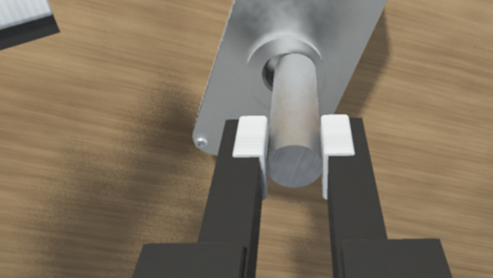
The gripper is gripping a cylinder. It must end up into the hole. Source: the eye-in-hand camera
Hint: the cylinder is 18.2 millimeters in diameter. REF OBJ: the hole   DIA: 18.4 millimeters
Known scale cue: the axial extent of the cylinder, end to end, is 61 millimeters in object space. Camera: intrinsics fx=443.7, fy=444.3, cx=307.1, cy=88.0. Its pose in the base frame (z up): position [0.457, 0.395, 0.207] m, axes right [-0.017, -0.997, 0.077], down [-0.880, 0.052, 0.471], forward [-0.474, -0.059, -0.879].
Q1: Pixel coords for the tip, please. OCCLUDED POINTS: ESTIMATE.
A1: (295, 72)
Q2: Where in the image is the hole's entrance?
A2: (285, 74)
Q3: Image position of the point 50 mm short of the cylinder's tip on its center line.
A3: (294, 144)
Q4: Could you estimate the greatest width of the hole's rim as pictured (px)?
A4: 42 px
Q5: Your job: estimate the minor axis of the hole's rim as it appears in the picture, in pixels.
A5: 37 px
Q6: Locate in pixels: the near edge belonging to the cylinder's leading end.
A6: (293, 53)
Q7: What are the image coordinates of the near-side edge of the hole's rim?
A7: (283, 55)
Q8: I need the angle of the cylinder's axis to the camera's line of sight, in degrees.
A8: 30 degrees
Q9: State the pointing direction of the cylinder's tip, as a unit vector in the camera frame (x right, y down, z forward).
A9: [-0.02, -0.53, 0.85]
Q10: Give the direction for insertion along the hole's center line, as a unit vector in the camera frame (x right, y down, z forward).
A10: [-0.08, -0.47, 0.88]
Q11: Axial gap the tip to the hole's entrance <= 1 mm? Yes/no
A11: Yes
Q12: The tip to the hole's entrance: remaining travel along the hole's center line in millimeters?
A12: 0.9 mm
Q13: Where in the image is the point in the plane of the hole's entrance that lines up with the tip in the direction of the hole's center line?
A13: (295, 71)
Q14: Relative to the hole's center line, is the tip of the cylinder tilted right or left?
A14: Right
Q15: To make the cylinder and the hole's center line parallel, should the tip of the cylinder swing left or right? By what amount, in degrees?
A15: Left, 4 degrees
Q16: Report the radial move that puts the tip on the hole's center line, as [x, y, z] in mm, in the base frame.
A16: [-1.6, 4.2, 0.0]
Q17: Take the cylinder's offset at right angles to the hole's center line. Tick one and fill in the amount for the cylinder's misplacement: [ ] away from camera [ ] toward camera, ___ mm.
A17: Toward camera, 1.4 mm
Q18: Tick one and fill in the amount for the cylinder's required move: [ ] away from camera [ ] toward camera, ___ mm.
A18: Away from camera, 1.4 mm
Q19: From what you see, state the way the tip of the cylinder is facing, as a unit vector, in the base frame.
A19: [0.07, -0.06, -1.00]
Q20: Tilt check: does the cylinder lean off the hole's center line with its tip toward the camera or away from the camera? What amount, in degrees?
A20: Toward, 4 degrees
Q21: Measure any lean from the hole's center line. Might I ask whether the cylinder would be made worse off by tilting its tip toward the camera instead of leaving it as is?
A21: Yes
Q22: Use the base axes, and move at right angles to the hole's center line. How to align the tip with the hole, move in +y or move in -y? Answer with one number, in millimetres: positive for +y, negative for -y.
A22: +4.2
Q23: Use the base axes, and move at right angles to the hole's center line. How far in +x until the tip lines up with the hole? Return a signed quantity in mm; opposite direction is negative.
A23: -1.6
